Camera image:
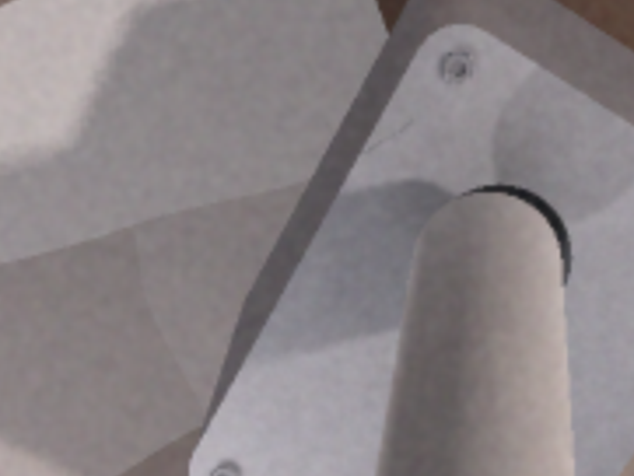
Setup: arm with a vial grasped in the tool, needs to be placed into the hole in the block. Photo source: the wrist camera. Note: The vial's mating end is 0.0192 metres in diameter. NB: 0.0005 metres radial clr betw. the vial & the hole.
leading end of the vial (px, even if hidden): [487, 264]
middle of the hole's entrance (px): [498, 259]
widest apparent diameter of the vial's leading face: 133 px
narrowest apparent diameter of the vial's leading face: 130 px
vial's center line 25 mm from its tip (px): [483, 331]
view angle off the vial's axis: 18 degrees
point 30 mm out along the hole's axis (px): [502, 332]
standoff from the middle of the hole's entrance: 13.2 mm
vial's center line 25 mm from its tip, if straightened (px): [490, 328]
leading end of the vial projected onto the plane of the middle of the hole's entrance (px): [485, 235]

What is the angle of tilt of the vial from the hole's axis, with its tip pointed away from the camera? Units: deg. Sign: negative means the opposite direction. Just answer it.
-1

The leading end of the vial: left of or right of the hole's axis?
left

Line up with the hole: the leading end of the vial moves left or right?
right

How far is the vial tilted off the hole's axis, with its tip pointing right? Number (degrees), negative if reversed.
2

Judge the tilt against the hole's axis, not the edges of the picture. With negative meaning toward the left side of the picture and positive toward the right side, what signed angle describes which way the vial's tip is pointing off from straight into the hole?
+2°

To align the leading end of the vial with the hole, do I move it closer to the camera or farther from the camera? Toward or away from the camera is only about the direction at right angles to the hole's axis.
farther

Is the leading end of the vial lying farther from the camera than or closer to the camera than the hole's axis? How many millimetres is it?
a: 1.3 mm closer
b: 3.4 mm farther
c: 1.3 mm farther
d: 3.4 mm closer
d
